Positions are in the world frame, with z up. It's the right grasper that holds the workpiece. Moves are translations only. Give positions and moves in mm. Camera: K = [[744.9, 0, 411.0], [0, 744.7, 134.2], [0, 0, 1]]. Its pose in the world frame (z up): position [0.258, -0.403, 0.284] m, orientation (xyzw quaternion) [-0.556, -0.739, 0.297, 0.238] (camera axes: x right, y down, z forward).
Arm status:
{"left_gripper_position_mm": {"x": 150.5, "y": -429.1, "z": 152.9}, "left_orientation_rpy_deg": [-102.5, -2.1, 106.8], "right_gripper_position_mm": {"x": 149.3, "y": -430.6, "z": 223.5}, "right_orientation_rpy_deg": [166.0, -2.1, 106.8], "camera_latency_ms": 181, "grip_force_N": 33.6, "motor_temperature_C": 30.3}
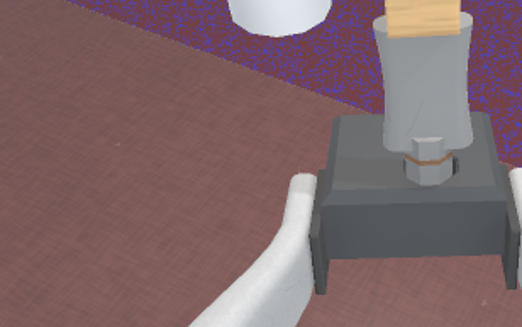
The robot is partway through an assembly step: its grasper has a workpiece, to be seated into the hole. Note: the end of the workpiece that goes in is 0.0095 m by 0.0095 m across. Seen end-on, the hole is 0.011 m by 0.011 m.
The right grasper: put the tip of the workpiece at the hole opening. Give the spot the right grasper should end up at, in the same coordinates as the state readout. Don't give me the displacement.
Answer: {"x": 145.8, "y": -431.0, "z": 221.5}
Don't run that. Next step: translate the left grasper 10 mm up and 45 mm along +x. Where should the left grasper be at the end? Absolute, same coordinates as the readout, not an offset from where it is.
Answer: {"x": 195.5, "y": -429.1, "z": 162.9}
